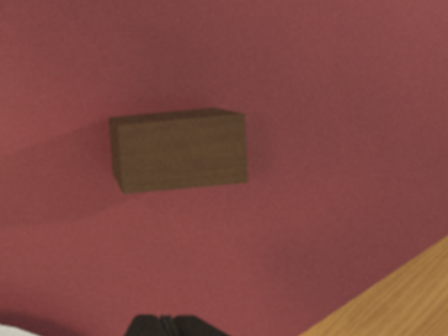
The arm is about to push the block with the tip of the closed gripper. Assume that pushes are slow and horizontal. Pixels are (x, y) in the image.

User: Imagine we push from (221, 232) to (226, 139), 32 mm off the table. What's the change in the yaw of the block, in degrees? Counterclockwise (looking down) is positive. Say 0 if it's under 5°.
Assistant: 38
